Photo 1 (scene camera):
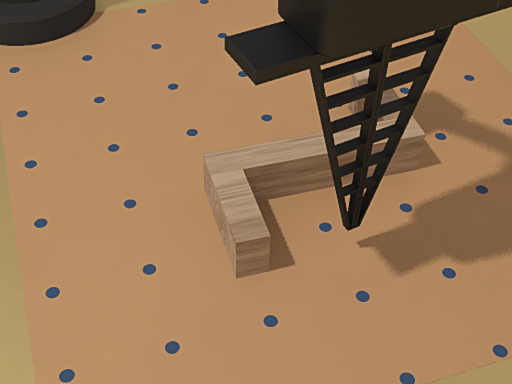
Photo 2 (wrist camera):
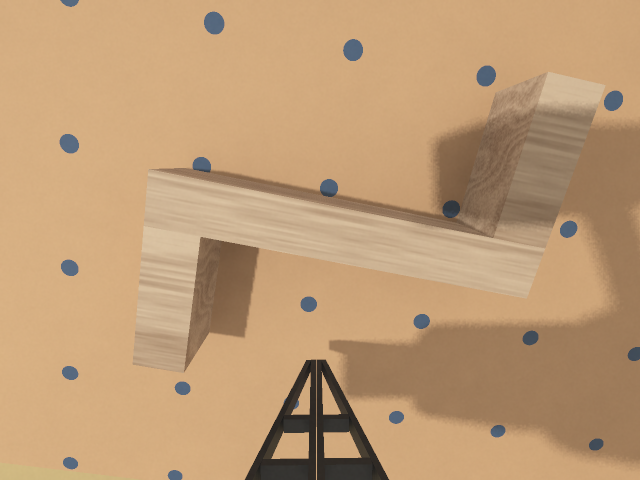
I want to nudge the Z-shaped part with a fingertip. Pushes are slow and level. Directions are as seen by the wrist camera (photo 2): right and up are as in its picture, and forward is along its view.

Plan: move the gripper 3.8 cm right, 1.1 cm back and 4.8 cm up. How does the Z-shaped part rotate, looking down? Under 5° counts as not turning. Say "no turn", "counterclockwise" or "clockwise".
counterclockwise

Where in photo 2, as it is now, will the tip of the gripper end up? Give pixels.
(435, 227)

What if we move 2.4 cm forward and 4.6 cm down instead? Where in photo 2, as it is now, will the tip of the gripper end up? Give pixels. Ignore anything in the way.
(316, 450)
